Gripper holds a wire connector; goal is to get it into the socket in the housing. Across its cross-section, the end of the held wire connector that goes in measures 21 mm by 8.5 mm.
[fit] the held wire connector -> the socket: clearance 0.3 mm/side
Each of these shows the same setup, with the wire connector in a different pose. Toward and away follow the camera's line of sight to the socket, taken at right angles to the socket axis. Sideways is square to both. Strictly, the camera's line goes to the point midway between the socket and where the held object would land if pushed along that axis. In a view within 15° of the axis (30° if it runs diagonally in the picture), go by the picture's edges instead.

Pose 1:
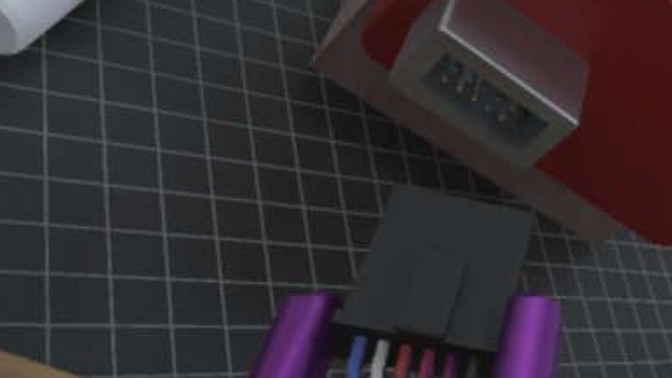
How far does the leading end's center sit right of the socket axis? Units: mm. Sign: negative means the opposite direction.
2.1

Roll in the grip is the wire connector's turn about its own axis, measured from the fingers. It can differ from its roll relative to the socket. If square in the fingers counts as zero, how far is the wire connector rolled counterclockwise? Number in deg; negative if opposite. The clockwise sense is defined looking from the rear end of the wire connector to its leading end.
-13.5

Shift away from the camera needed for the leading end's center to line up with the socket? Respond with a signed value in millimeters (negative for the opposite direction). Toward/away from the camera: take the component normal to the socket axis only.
-0.8

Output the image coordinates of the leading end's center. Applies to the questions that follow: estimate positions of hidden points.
(465, 215)

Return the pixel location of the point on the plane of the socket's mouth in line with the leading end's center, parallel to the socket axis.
(495, 111)

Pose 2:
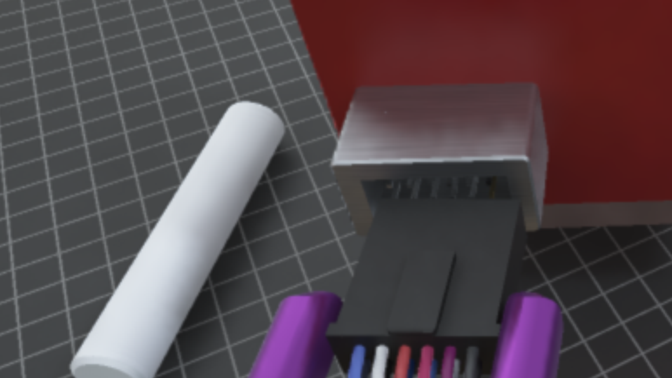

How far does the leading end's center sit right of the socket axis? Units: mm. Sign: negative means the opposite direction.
2.9

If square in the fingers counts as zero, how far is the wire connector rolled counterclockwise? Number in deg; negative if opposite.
-0.1

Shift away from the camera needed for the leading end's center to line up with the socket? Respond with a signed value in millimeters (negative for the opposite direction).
-1.1

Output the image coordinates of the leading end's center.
(455, 216)

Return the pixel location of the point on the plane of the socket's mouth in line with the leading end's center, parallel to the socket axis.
(457, 207)

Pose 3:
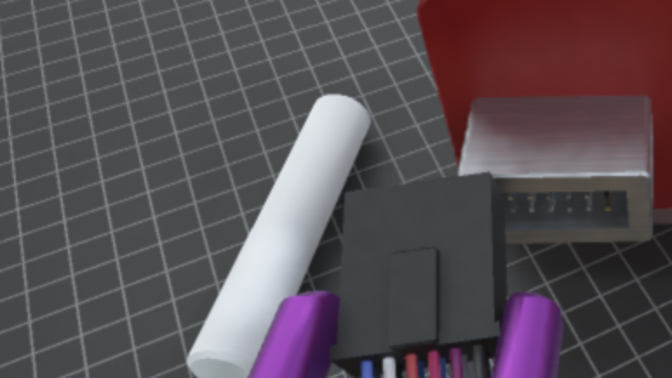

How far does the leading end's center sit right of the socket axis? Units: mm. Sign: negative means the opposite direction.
-19.8

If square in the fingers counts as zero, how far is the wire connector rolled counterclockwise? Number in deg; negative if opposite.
3.2

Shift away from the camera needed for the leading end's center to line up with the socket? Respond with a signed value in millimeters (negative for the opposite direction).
2.2

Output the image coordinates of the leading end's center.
(427, 193)

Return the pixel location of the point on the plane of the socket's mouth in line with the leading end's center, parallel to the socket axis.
(429, 183)

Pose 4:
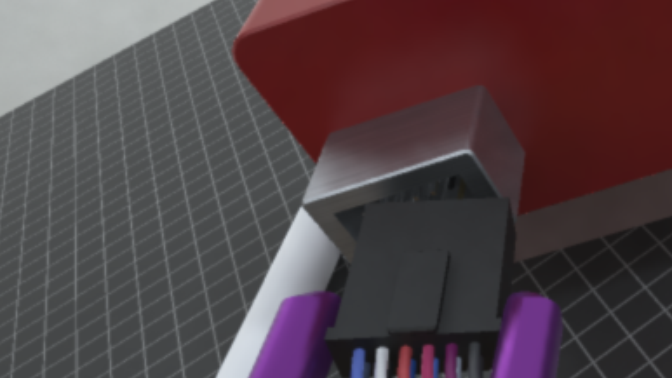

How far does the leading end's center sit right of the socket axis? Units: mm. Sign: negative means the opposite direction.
5.0

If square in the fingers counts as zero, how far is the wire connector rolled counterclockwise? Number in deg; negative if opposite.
-0.2

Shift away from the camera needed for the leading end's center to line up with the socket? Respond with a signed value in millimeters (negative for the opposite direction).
4.0

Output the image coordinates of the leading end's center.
(443, 218)

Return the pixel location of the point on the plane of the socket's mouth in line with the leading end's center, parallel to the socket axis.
(447, 202)

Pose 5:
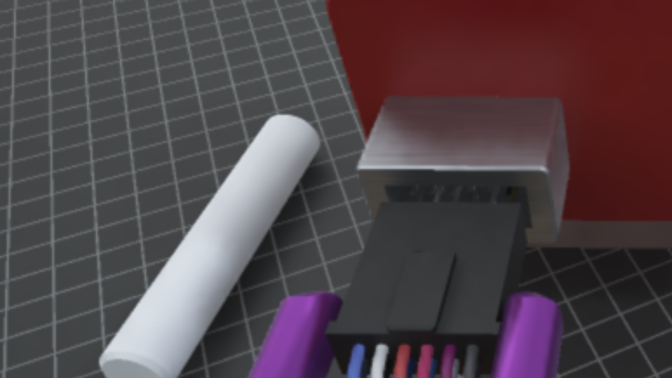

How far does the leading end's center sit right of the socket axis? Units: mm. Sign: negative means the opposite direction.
0.0

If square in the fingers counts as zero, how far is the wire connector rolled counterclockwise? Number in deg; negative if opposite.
0.0

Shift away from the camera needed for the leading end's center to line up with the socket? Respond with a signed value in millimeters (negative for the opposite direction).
0.0

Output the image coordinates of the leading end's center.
(456, 220)

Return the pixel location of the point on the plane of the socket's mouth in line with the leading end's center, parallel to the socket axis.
(460, 207)

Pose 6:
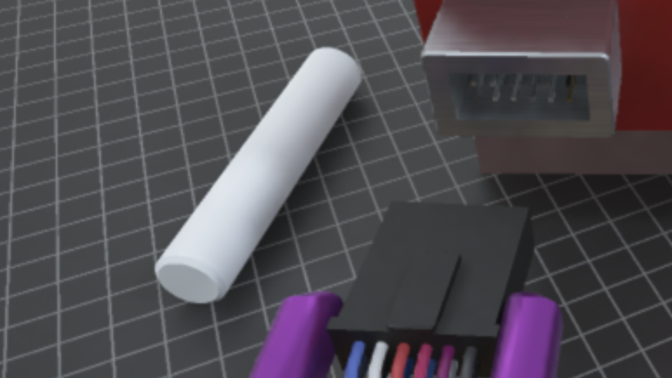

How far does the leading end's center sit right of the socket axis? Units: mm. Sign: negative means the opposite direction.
-3.2

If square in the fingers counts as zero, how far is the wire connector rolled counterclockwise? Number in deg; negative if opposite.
0.0

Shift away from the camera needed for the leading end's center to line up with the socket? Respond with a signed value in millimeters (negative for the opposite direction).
-13.9

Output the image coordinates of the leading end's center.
(465, 222)

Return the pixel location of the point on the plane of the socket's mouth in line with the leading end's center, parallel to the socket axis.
(484, 155)

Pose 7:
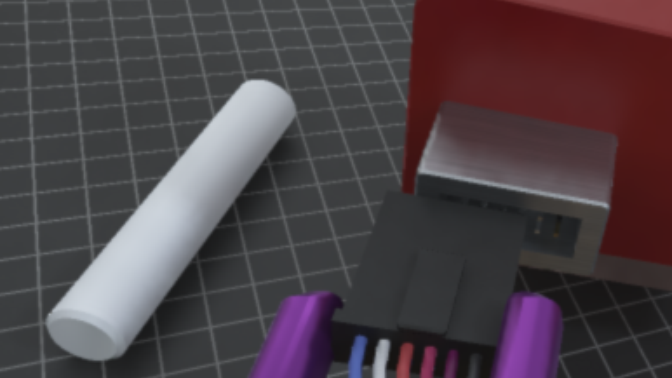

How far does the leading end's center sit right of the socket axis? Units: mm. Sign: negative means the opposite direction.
-7.9

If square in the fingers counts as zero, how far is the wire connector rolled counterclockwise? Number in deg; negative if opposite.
-14.6

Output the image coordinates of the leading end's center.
(456, 220)

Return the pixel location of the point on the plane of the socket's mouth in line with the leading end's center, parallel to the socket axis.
(456, 219)

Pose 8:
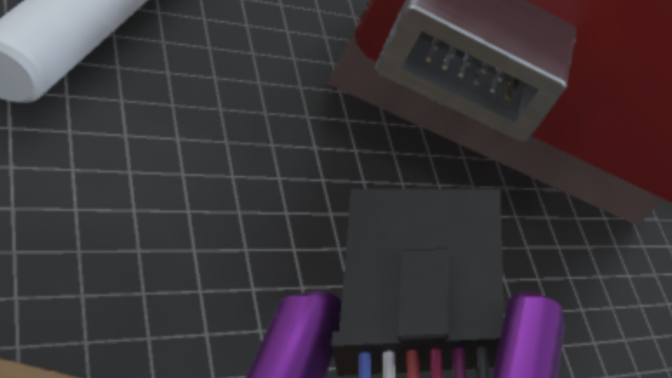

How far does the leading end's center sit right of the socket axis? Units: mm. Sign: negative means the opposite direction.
-0.4

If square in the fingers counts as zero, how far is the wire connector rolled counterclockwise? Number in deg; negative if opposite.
-11.9

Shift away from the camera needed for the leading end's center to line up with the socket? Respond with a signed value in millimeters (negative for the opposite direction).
-2.4

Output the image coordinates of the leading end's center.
(427, 204)

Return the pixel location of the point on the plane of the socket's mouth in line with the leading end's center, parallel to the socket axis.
(464, 88)
